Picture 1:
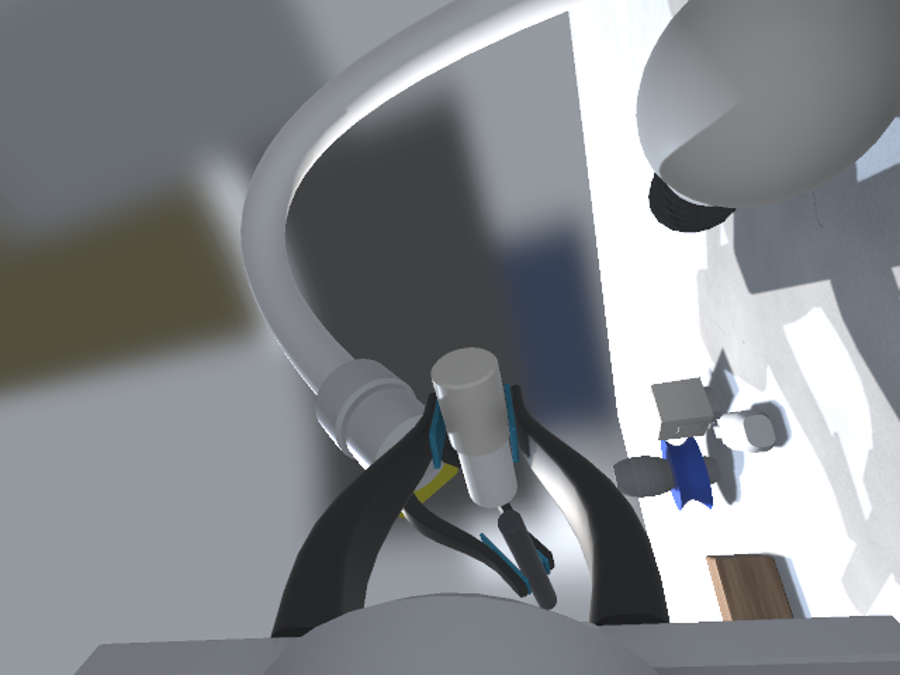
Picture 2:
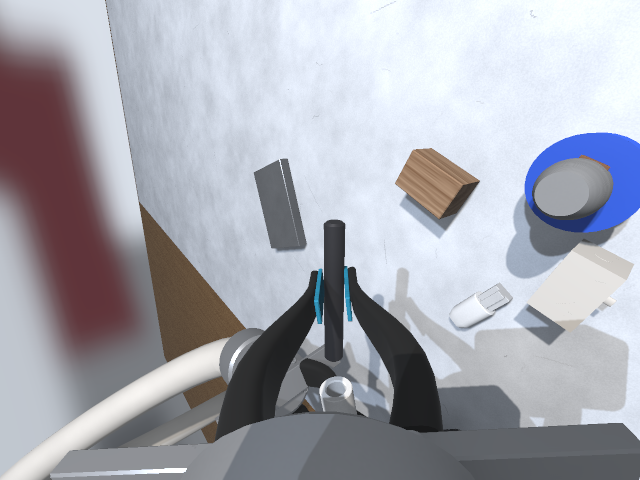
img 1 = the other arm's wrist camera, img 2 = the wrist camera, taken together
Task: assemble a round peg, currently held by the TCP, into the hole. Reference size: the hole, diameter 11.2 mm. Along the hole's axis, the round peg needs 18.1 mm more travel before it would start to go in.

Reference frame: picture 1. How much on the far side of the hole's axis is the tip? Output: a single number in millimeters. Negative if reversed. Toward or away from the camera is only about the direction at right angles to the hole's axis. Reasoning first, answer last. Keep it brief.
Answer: Tip at [509, 520], hole at [492, 487]
Gap along the axis ≈ 18.1 mm
Pushed straight in, it lands at [502, 491]
Its miss has a component of 5.3 px nearer to the camera
Scale that way ≈ 2.1 px/mm
Offset = 5.3 / 2.1 = 2.5 mm
Final answer: -2.5
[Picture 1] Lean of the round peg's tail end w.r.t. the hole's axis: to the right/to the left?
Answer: right
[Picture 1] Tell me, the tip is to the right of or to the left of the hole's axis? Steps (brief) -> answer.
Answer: Tip at [509, 520], hole at [492, 487]
Gap along the axis ≈ 18.1 mm
Pushed straight in, it lands at [502, 491]
Its miss has a component of 8.5 px to the right
Scale that way ≈ 2.57 px/mm
Offset = 8.5 / 2.57 = 3.3 mm
Final answer: right
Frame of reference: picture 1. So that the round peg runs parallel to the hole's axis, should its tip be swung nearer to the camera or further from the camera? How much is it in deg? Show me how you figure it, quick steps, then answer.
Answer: Tip at [509, 520]
50 mm back along its center line: [535, 574]
If it were straight, that would be at [524, 587]
The difference has a component of 9.6 px further from the camera
At about 2.15 px/mm, that's 9.6 / 2.15 = 4.5 mm
Its tail end leans asin(4.5 / 50) = 5° that way, so its tip points nearer to the camera
Final answer: further, 5°
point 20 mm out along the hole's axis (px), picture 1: [500, 519]
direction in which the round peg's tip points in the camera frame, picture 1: [-0.32, -0.75, -0.57]
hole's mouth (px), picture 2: [335, 388]
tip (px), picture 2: [333, 357]
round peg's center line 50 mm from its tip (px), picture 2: [334, 276]
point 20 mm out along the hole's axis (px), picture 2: [330, 359]
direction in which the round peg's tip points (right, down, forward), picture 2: [0.01, 0.95, 0.32]
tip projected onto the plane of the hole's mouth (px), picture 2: [338, 382]
